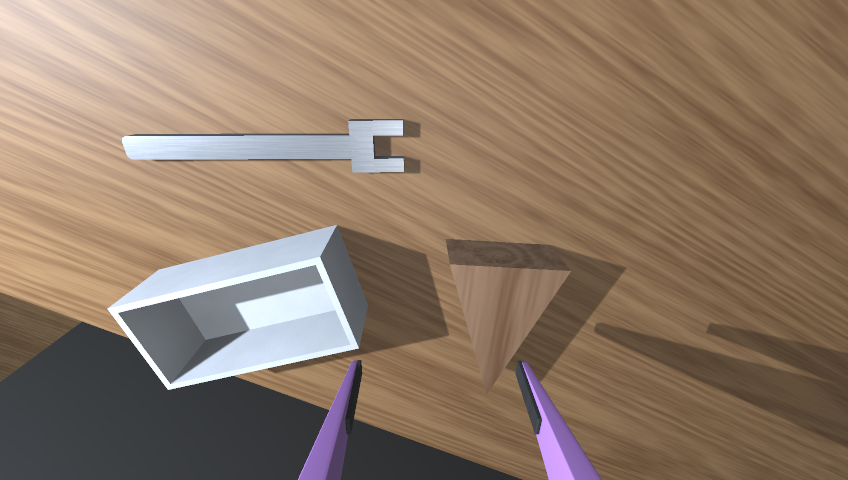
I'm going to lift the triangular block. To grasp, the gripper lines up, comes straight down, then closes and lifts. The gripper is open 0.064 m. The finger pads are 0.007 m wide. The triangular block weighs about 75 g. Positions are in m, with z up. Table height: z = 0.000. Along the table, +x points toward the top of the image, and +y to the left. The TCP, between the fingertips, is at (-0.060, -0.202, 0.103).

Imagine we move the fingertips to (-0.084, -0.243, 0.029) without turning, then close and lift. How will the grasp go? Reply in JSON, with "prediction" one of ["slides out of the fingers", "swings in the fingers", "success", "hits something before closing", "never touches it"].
{"prediction": "success"}

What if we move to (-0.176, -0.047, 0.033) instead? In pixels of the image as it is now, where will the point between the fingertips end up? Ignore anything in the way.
(215, 421)

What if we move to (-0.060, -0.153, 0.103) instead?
(320, 367)
